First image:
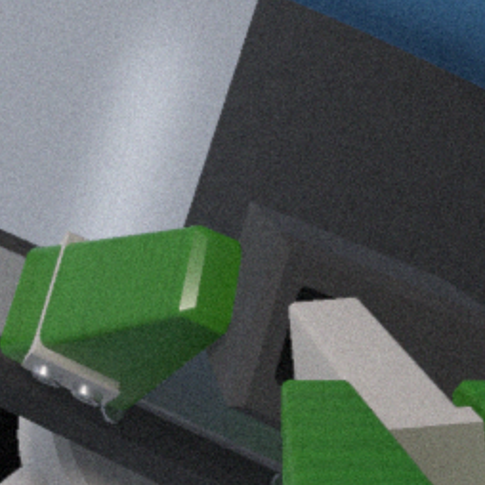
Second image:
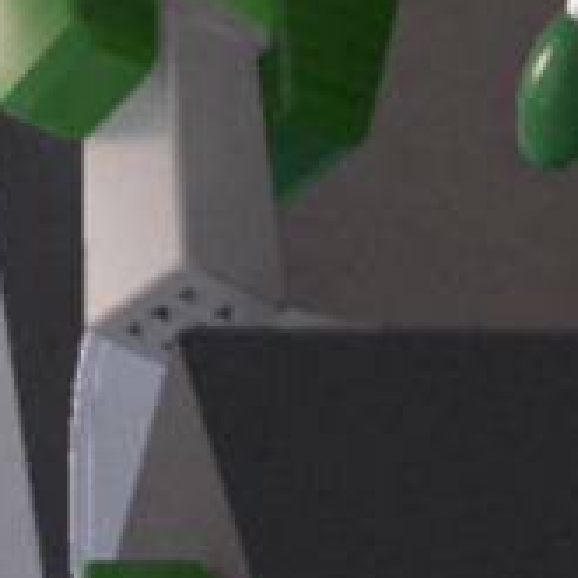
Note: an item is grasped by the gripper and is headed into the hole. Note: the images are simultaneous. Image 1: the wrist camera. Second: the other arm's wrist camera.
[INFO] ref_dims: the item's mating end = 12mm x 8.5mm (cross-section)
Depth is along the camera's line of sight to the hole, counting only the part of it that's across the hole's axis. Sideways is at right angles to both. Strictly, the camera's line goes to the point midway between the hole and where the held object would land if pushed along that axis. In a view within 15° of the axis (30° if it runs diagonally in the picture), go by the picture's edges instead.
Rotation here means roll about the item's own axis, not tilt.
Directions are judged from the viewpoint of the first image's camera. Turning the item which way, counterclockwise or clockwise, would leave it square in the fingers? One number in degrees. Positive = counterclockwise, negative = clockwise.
-5

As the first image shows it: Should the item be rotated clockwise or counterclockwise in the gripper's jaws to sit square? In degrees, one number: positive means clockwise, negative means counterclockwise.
+5

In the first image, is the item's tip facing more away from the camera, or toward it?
Away
